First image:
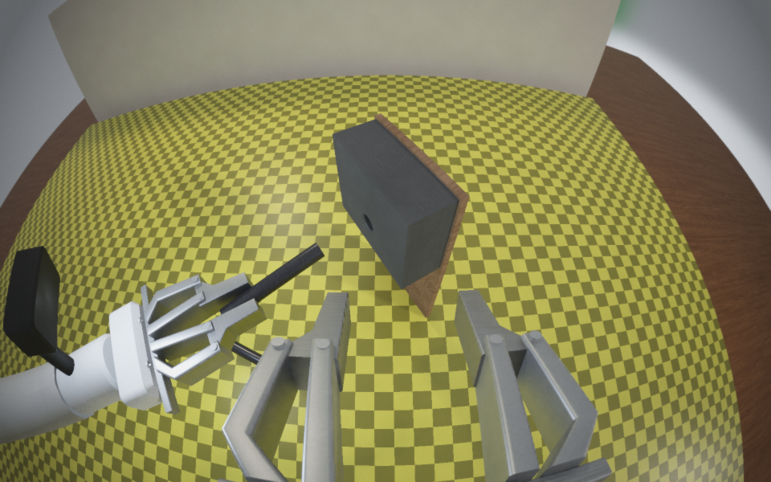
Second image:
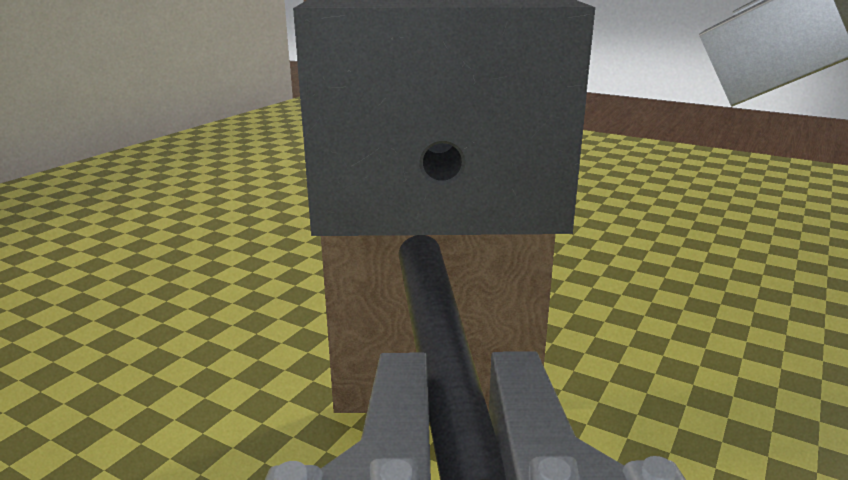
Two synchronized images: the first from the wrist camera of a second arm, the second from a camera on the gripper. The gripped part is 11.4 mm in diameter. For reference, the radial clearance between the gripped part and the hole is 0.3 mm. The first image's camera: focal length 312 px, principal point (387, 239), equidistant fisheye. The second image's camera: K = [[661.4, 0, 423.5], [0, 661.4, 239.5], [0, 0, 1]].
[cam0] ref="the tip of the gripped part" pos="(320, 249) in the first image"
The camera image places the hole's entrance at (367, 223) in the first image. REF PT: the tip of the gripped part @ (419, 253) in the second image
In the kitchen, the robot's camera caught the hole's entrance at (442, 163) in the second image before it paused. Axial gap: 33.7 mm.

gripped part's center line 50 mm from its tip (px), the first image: (259, 291)
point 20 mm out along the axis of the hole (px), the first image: (340, 236)
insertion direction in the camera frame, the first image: [0.85, -0.43, 0.30]
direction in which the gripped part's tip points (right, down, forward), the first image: [0.78, -0.55, 0.28]
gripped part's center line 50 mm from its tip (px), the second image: (449, 377)
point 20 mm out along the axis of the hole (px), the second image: (445, 185)
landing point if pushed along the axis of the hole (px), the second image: (418, 207)
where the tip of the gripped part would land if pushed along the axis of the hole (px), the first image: (363, 228)

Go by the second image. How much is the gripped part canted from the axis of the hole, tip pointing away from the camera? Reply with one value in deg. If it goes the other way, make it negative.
-6

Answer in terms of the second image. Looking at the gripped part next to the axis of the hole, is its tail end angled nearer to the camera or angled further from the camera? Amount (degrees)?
further, 6°

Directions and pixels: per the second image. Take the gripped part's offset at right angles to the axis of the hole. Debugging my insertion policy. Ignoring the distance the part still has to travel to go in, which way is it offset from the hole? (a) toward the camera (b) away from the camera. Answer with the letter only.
b

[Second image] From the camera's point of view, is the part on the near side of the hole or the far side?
The far side.

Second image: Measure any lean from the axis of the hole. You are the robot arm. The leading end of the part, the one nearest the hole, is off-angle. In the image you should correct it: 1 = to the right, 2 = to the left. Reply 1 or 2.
1

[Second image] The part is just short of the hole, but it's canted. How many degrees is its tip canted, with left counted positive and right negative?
+6°

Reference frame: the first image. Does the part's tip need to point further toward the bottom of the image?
Yes

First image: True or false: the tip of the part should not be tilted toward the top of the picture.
True

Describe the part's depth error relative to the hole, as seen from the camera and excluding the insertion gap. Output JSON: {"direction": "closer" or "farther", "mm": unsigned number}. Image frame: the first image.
{"direction": "farther", "mm": 16.0}

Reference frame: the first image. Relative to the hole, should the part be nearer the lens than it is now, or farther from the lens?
Nearer
